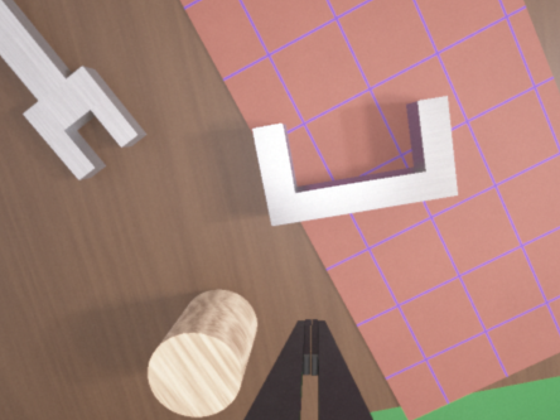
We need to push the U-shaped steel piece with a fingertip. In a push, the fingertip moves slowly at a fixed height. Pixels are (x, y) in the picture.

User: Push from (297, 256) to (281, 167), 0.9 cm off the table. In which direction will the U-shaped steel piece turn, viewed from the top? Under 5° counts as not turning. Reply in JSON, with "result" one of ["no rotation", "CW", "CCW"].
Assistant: {"result": "CW"}
